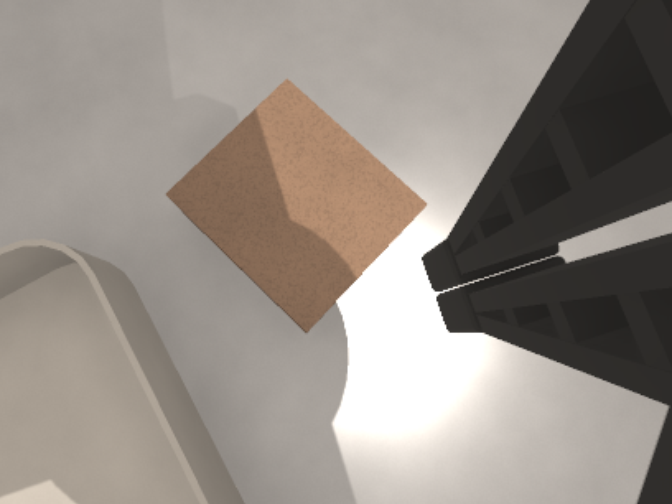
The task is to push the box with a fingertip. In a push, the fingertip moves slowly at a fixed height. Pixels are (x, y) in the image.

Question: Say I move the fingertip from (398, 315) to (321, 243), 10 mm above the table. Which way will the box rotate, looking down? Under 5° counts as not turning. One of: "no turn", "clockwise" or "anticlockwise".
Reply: no turn
